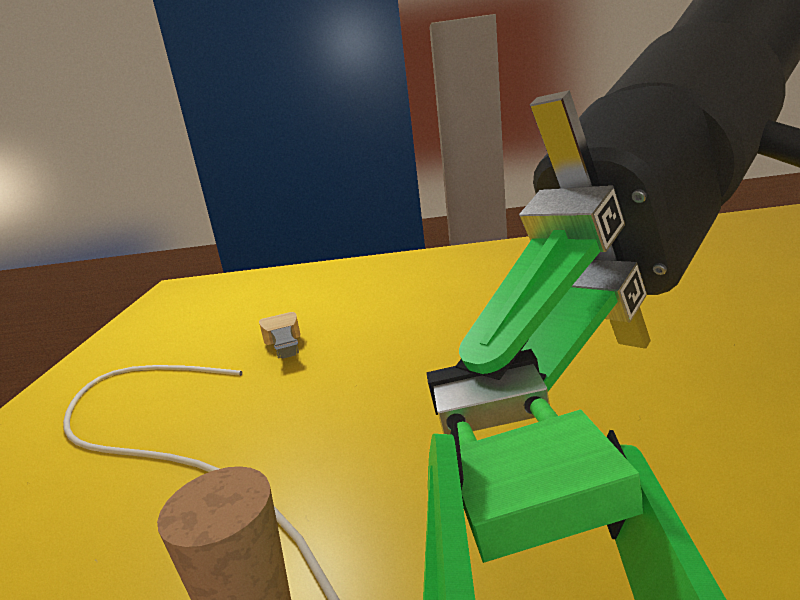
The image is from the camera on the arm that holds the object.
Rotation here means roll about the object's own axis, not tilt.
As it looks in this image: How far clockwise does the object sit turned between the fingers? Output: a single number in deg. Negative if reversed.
-19
